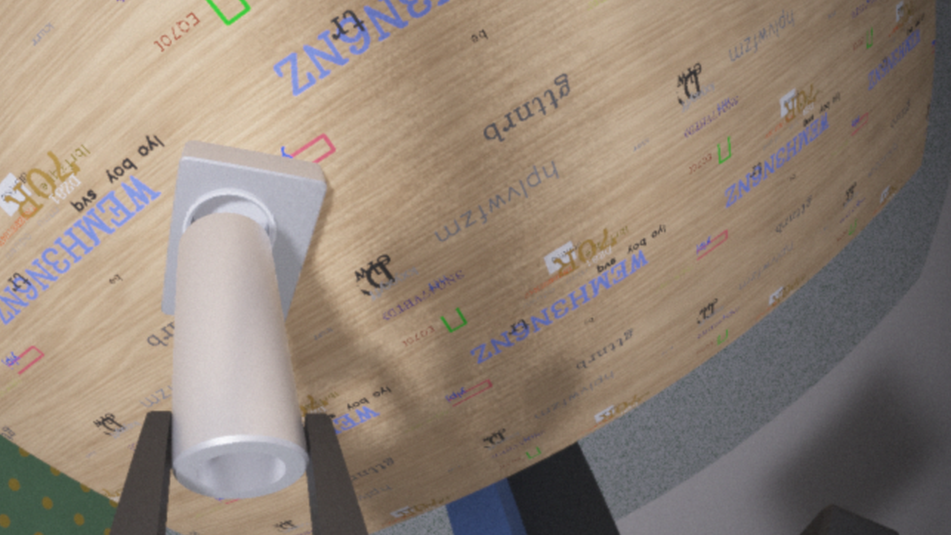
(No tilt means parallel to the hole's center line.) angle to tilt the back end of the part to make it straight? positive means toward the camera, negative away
+4°
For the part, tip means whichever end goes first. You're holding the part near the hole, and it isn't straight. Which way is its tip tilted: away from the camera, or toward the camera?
toward
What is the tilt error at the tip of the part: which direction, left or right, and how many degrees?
Left, 5°
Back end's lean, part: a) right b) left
a
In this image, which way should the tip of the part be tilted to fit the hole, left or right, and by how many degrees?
Right, 5 degrees
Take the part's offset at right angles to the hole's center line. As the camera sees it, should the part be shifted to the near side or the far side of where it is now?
the far side
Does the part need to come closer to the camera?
No.
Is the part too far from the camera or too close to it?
Too close to the camera, by 13.5 mm.
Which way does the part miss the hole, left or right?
left
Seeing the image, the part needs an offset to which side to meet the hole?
The right
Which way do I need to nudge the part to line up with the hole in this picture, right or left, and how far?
Right, 1.4 mm
